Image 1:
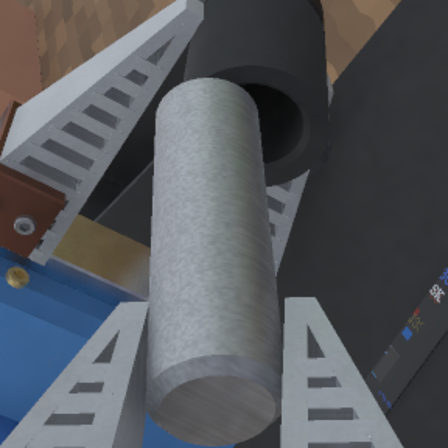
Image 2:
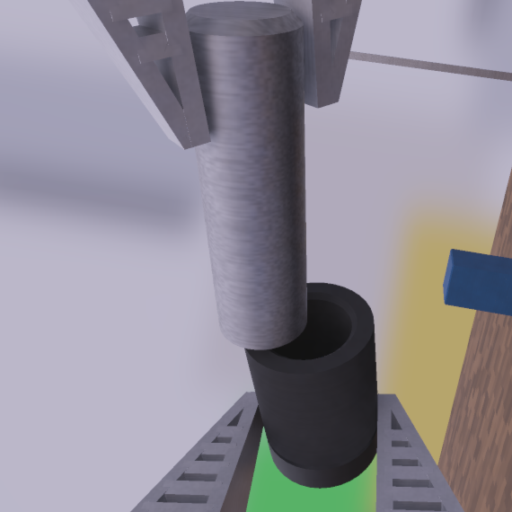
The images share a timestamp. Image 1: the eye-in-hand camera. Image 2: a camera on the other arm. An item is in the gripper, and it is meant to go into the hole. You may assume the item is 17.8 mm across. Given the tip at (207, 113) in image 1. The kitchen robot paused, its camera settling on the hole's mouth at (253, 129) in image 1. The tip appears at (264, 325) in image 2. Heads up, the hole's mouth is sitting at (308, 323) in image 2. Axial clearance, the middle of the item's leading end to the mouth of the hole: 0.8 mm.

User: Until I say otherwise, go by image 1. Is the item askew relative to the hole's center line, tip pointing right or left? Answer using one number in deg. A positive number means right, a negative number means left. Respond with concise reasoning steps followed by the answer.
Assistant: Tip at (207, 113)
50 mm back along its center line: (215, 347)
If it were straight, that would be at (178, 340)
The difference has a component of 37.2 px right
At about 7.63 px/mm, that's 37.2 / 7.63 = 4.9 mm
Its tail end leans asin(4.9 / 50) = 6° that way, so its tip points left
Final answer: -6
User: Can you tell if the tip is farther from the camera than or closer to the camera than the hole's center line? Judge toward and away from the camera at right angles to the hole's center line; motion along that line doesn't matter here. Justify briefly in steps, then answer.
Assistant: Image 1: tip at (207, 113), hole at (253, 129)
Image 2: tip at (264, 325), hole at (308, 323)
Let g be the gap along the axis, d the offset away from image 1's camera, and s the offset to the right in image 1
s ≈ -8.4 mm
In image 1 it looks -2.4 mm out along the axis: 0.61 g + 0.79 d + 0.03 s = -2.4
In image 2 it looks 1.1 mm out along the axis: 0.74 g - 0.64 d + 0.19 s = 1.1
Solving: g = 0.8 mm, d = -3.3 mm
Final answer: Closer
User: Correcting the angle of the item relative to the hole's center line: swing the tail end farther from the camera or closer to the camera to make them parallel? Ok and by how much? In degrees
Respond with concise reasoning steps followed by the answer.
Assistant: Tip at (207, 113)
50 mm back along its center line: (215, 347)
If it were straight, that would be at (178, 340)
The difference has a component of 4.7 px farther from the camera
At about 5.06 px/mm, that's 4.7 / 5.06 = 0.9 mm
Its tail end leans asin(0.9 / 50) = 1° that way, so its tip points closer to the camera
Final answer: Closer, 1 degree
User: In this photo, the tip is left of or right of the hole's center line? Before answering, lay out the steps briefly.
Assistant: Tip at (207, 113), hole at (253, 129)
Gap along the axis ≈ 0.8 mm
Pushed straight in, it lands at (207, 110)
Its miss has a component of 47.2 px left
Scale that way ≈ 5.65 px/mm
Offset = 47.2 / 5.65 = 8.4 mm
Final answer: Left
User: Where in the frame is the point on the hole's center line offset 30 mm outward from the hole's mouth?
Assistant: (246, 250)
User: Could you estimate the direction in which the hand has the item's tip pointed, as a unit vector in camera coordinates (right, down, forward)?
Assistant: [-0.07, -0.58, 0.81]
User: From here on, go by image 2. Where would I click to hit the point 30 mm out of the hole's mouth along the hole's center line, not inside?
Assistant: (289, 196)
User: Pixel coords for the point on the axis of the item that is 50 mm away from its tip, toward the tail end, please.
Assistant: (245, 79)
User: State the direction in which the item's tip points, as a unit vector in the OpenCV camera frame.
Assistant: [-0.03, 0.82, 0.57]
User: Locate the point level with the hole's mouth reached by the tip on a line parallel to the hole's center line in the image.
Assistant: (264, 328)
